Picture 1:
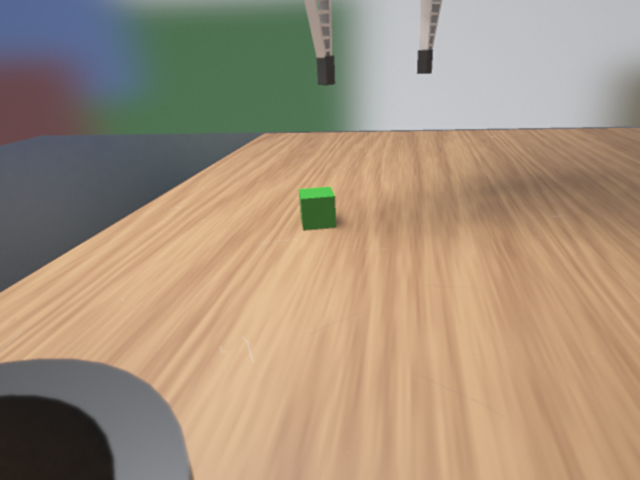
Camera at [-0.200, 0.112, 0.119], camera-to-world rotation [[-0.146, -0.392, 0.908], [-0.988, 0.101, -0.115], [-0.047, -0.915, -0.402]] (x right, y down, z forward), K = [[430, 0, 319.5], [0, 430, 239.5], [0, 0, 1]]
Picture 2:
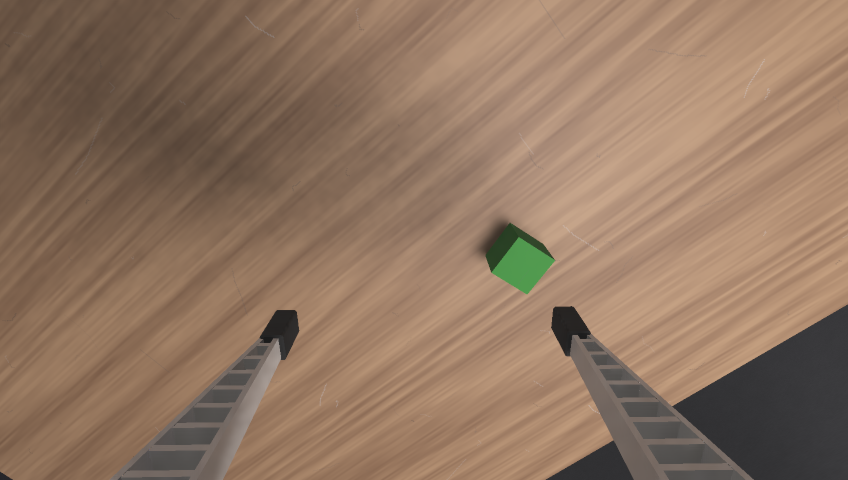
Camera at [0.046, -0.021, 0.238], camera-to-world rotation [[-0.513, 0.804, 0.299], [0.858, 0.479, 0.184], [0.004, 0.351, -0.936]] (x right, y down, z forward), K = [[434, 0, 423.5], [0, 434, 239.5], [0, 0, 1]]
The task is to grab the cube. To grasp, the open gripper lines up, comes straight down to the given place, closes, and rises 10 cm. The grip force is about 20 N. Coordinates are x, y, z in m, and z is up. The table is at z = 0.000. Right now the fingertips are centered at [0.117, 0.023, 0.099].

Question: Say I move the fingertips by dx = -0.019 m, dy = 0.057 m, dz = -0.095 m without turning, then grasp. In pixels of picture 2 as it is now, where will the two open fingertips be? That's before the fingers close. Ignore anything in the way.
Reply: [445, 253] and [605, 251]

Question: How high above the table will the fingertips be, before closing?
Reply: 0.004 m

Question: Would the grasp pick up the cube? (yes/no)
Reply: yes
